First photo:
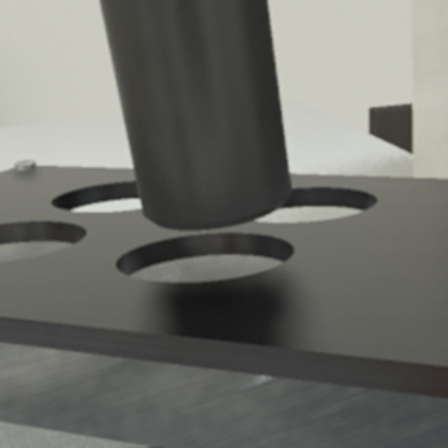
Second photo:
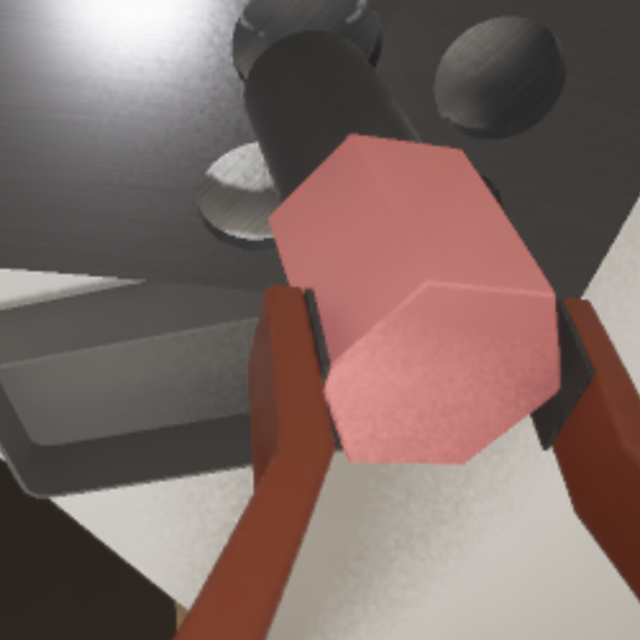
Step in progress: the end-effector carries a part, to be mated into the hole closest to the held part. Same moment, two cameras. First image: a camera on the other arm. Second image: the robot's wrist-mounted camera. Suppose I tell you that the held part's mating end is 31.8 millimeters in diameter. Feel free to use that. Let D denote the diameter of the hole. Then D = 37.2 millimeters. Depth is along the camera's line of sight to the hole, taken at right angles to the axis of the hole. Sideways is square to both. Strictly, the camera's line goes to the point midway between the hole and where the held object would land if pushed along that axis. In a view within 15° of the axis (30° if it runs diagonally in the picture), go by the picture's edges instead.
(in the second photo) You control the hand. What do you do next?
Swing the part's back end 4° left and 3° away from the camera, pivoting on its tip. Move the part 4 mm right and 7 mm toward the camera. Then push it straight in.
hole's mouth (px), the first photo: (205, 255)
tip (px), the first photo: (218, 209)
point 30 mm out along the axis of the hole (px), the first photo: (190, 103)
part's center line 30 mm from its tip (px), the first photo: (193, 58)
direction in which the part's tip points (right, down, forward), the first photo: [0.12, 0.85, 0.50]
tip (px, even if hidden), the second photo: (307, 88)
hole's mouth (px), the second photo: (308, 45)
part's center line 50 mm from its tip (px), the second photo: (366, 203)
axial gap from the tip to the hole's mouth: 8 mm
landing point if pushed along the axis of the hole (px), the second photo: (301, 72)
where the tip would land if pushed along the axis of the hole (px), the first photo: (222, 245)
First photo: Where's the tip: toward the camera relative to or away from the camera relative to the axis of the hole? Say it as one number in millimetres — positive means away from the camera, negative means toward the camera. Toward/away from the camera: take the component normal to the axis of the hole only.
+7
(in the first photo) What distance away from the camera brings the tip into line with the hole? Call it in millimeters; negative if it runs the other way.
-7
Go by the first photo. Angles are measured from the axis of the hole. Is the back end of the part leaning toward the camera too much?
Yes
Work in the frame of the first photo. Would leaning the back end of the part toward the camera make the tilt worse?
Yes
